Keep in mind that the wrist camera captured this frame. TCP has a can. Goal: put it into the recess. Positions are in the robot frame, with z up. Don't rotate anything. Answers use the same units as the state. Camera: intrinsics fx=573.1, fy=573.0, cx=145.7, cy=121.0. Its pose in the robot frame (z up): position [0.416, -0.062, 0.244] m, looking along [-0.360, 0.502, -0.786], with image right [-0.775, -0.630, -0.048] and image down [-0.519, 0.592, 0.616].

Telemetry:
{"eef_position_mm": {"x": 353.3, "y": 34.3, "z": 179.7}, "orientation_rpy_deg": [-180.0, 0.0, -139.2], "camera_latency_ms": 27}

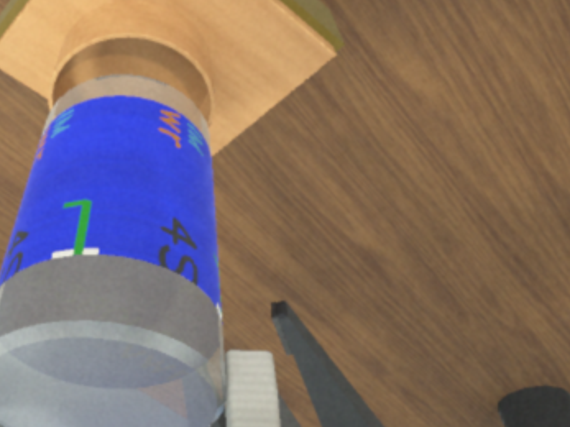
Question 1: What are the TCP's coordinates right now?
{"x": 353.3, "y": 34.3, "z": 179.7}
